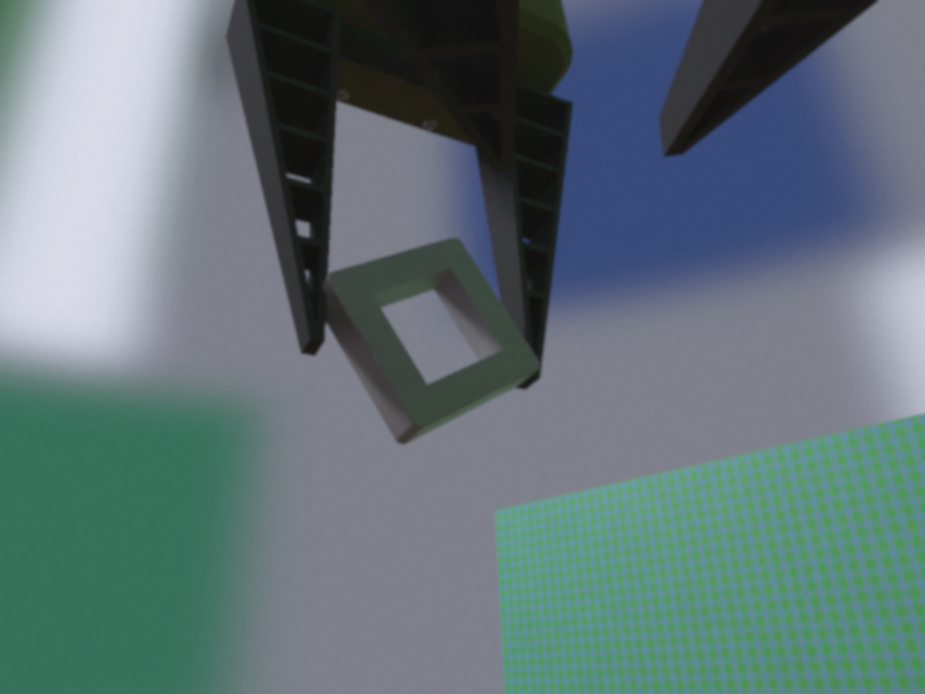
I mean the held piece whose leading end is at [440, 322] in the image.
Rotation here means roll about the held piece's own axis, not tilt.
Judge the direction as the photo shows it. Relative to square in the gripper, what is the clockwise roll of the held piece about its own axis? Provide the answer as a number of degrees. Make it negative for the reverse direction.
-31.1

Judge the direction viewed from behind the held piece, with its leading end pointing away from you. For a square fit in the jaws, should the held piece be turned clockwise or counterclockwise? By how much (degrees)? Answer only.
Counterclockwise, 31.1 degrees
